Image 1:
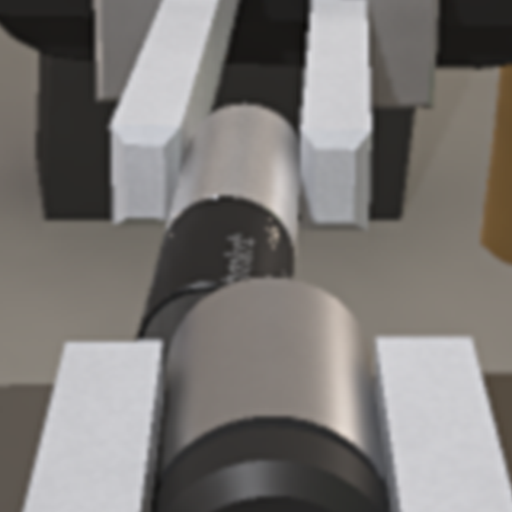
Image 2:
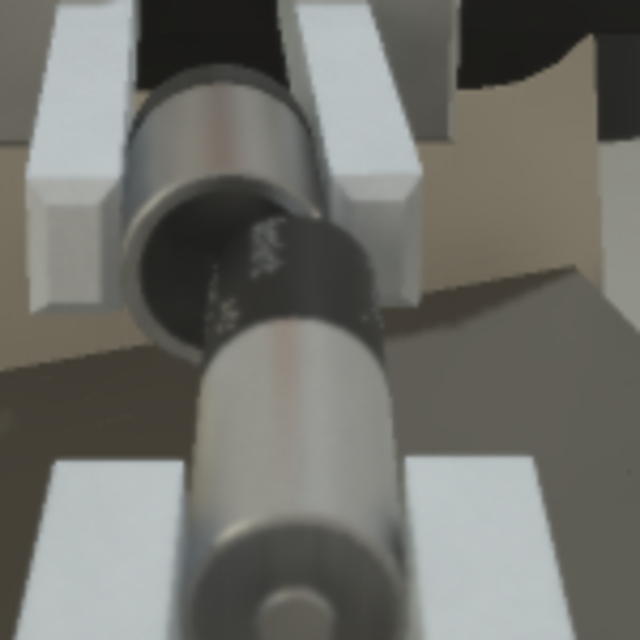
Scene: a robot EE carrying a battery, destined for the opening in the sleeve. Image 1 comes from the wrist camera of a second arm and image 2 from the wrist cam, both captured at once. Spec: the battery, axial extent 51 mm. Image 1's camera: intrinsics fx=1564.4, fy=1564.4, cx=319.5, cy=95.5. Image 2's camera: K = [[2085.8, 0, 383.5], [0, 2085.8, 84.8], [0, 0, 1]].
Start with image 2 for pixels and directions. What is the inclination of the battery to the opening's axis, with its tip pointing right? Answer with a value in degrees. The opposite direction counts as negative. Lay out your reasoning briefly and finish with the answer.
Tip at (293, 291)
50 mm back along its center line: (295, 616)
If it were straight, that would be at (338, 615)
The difference has a component of 42.9 px left
At about 16.19 px/mm, that's 42.9 / 16.19 = 2.6 mm
Its tail end leans asin(2.6 / 50) = 3° that way, so its tip points right
=> +3
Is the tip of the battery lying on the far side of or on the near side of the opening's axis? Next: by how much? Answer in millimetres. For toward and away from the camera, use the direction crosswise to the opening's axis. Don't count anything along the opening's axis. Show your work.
Image 2: tip at (293, 291), opening at (228, 272)
Image 1: tip at (210, 354), opening at (269, 367)
Let g be the gap along the axis, d the offset away from image 2's camera, and s the offset to the right in image 2
s ≈ 5.4 mm
In image 2 it looks 2.0 mm out along the axis: 0.39 g + 0.92 d - 0.04 s = 2.0
In image 1 it looks 1.3 mm out along the axis: 0.49 g - 0.87 d + 0.08 s = 1.3
Solving: g = 3.5 mm, d = 0.9 mm
=> Far side, 0.9 mm
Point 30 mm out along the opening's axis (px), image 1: (268, 232)
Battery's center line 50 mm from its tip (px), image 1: (244, 158)
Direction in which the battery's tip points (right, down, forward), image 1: [-0.02, 0.33, -0.94]
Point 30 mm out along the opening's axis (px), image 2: (238, 435)
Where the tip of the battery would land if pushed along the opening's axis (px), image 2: (291, 275)
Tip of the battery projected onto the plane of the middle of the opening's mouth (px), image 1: (209, 372)
